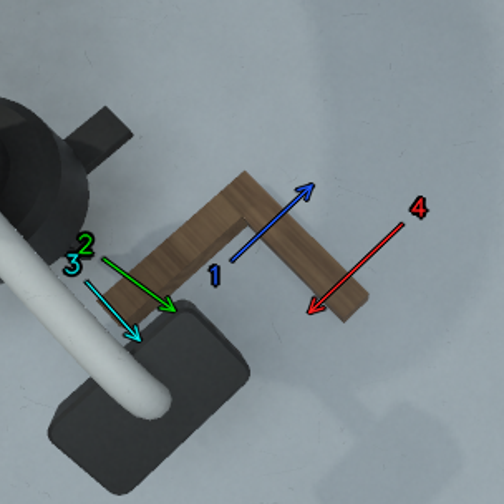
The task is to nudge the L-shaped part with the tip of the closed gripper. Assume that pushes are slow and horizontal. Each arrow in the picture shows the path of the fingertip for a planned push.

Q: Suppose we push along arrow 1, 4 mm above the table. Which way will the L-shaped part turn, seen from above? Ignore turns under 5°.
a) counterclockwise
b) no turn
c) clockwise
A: b
